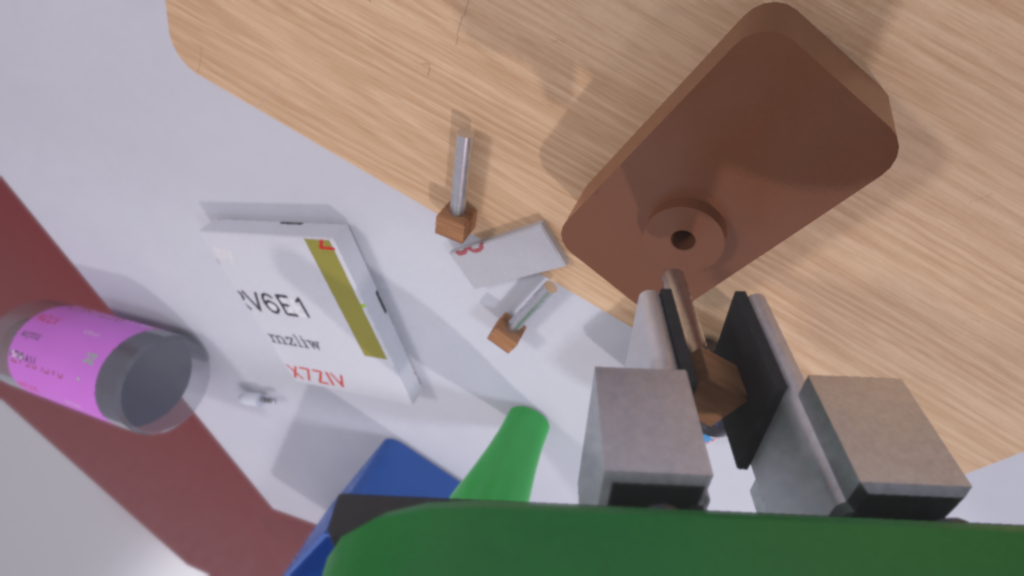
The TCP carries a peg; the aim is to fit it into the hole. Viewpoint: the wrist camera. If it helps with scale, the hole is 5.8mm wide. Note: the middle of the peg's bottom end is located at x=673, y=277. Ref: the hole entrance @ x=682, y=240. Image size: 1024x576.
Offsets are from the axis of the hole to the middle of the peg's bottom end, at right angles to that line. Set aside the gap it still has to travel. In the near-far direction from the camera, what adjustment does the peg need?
Move it nearer the camera.
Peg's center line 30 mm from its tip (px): x=701, y=372
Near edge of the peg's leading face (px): x=675, y=268
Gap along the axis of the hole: 10 mm
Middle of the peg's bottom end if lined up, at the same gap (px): x=675, y=265
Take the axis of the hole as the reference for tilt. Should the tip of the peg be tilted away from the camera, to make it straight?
No
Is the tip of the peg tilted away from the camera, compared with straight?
Yes
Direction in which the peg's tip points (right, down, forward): [0.05, -0.63, 0.78]
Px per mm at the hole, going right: 4.3
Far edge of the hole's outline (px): x=680, y=250
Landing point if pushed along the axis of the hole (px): x=680, y=252
